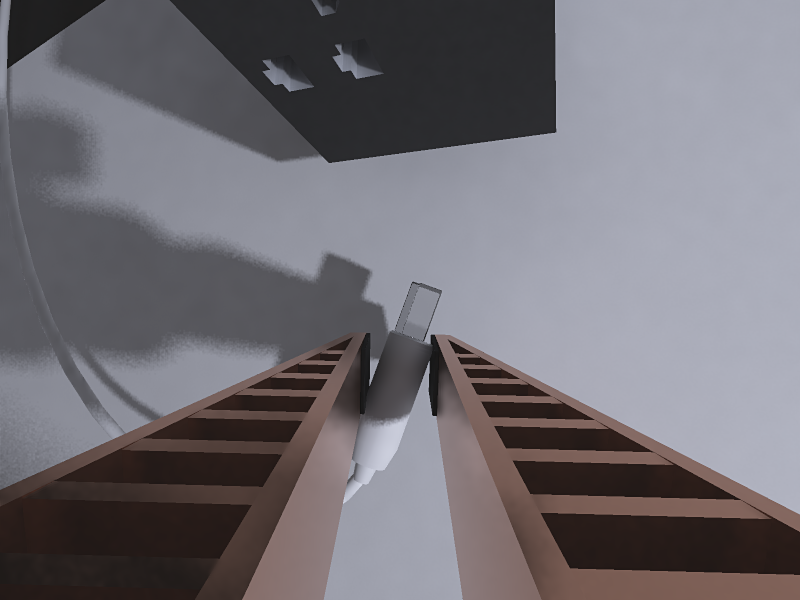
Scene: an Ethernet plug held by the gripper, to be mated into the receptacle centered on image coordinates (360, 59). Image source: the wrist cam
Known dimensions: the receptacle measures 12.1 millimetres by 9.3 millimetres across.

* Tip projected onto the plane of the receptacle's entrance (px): (432, 145)
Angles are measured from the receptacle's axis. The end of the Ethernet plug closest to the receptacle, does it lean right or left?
It leans right.
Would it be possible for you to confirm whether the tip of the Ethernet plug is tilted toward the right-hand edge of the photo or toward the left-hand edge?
It is tilted toward the right-hand edge.
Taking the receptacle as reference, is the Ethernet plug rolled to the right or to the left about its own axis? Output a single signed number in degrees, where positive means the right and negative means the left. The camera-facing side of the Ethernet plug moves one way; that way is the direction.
18
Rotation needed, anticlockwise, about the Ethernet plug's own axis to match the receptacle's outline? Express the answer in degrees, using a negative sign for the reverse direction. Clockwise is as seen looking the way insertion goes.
18
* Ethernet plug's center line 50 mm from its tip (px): (369, 454)
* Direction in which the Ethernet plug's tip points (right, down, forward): [0.34, -0.94, 0.06]
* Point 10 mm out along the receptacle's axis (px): (358, 99)
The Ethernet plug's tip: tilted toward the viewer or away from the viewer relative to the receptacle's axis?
Toward
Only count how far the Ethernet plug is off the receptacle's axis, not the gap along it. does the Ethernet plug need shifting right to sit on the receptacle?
no
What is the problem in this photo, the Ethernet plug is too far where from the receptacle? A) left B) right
B
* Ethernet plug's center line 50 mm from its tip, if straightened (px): (427, 470)
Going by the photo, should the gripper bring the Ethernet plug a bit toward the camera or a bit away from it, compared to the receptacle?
A bit toward the camera, 37.4 mm.
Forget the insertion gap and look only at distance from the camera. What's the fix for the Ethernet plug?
Move it toward the camera.
